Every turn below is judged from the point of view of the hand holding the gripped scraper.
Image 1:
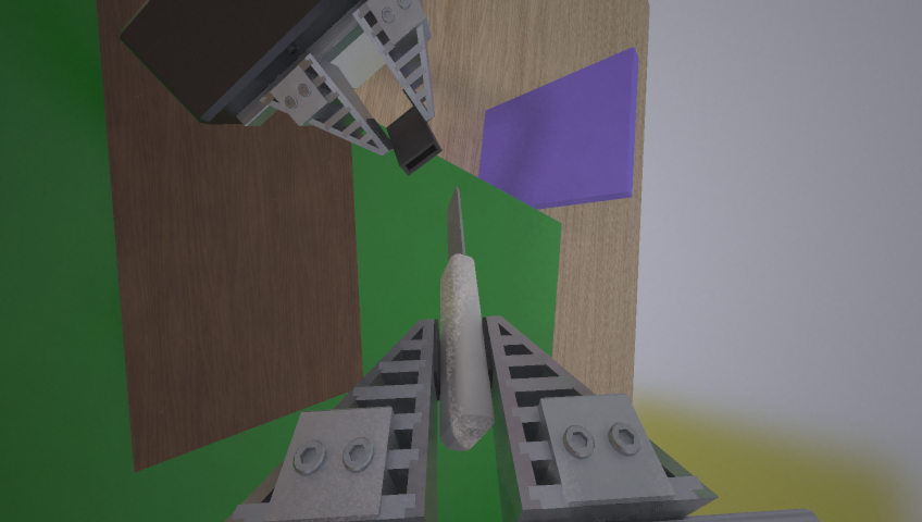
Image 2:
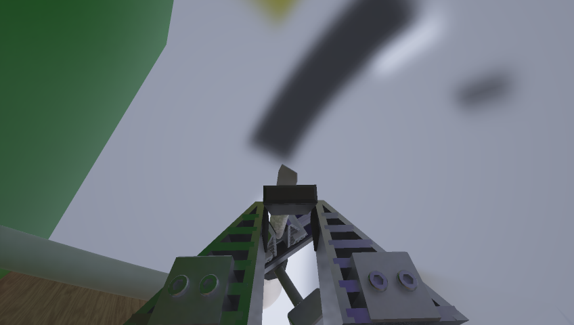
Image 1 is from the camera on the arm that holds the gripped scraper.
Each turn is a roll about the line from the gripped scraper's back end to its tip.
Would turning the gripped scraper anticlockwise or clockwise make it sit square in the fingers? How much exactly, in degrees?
anticlockwise, 23 deg
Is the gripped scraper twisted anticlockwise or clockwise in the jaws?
clockwise
